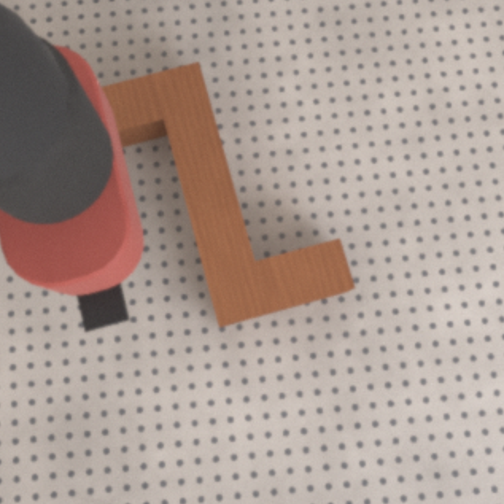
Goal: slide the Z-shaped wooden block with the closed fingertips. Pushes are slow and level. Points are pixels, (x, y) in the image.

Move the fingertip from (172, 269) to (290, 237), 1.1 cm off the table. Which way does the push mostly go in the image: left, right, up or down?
right

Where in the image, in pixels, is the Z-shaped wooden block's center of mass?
(209, 194)

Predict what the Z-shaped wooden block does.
It slides, and turns counterclockwise by about 35° (seen from above).
